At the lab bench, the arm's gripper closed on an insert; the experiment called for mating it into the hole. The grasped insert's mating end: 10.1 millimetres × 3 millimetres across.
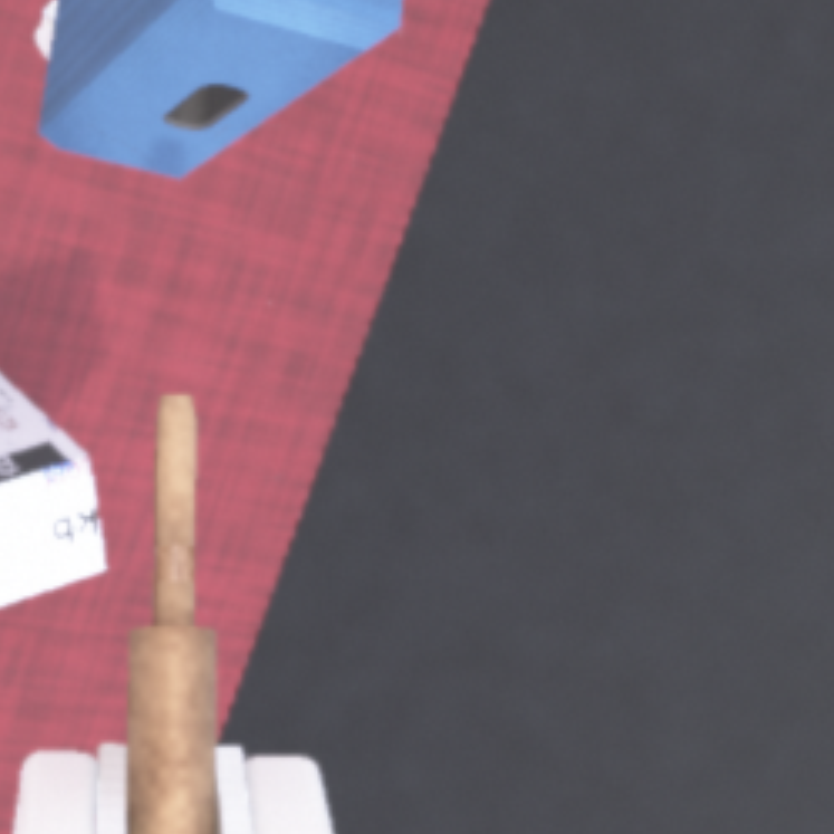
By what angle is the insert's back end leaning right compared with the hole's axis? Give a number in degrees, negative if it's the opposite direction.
6

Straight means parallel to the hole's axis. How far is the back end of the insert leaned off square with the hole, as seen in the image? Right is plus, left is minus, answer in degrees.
6°

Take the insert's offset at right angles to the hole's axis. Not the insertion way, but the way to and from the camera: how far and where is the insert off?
3.8 mm too close to the camera

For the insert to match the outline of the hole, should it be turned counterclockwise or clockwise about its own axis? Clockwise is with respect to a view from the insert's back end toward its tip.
Clockwise
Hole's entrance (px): [205, 107]
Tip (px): [175, 404]
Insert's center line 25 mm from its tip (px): [171, 729]
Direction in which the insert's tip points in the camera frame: [0.02, -0.99, 0.17]
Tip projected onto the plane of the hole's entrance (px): [214, 91]
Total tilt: 7°
